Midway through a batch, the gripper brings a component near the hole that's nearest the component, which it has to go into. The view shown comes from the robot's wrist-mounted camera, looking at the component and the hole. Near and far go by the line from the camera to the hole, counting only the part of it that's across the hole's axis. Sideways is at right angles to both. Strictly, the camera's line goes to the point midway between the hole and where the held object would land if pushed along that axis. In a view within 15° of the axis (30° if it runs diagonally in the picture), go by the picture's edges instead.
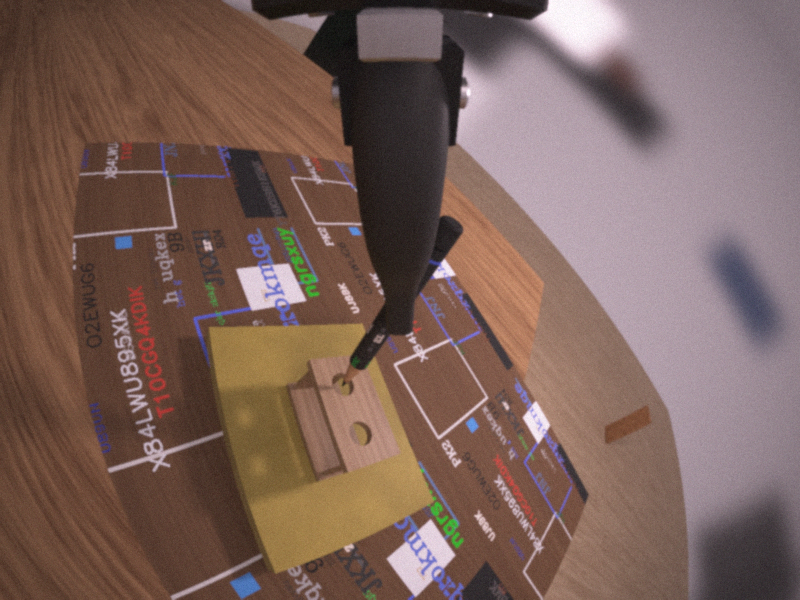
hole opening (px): (343, 384)
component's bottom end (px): (342, 385)
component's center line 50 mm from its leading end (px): (382, 326)
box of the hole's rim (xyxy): [331, 373, 353, 396]
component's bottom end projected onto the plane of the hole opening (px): (340, 387)
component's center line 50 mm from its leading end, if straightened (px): (395, 343)
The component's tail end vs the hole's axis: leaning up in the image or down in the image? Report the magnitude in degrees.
up, 10.6°
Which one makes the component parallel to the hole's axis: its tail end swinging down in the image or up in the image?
down
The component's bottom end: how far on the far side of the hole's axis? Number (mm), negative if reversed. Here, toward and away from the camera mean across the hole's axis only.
-3
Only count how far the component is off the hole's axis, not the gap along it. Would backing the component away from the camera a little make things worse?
No
